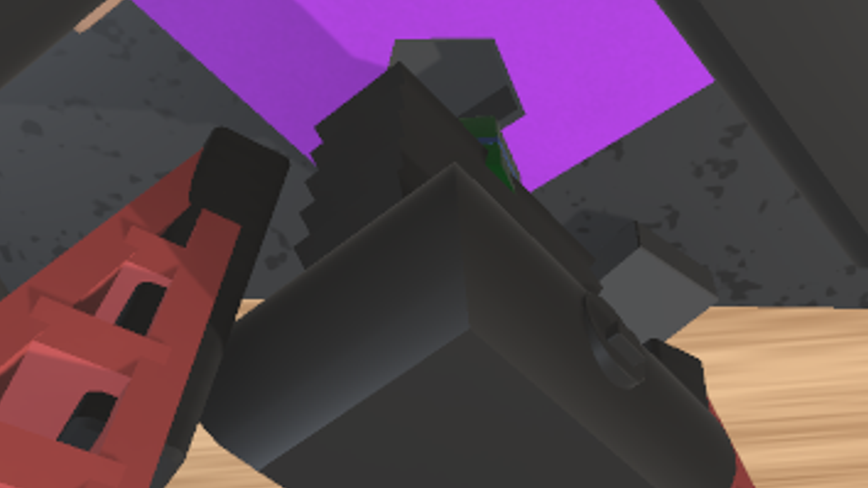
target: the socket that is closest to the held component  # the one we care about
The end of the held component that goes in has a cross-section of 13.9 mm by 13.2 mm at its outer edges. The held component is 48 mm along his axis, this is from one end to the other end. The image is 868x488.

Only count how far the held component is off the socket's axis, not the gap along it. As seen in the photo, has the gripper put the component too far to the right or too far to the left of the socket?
It has put it too far to the right.

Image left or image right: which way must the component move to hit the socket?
Image left

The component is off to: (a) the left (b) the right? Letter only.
b

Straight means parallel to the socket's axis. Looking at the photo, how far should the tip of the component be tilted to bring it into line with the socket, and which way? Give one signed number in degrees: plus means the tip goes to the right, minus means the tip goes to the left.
5°

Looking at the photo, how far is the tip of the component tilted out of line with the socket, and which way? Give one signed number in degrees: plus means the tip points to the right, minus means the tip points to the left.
-5°

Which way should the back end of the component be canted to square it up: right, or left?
It should be canted left.

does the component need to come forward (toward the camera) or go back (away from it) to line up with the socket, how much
forward, 6.3 mm

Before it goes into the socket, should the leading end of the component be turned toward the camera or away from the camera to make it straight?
toward

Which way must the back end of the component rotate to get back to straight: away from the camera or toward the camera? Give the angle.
Away from the camera, 4°

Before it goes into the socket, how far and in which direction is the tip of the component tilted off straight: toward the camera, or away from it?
4° away from the camera
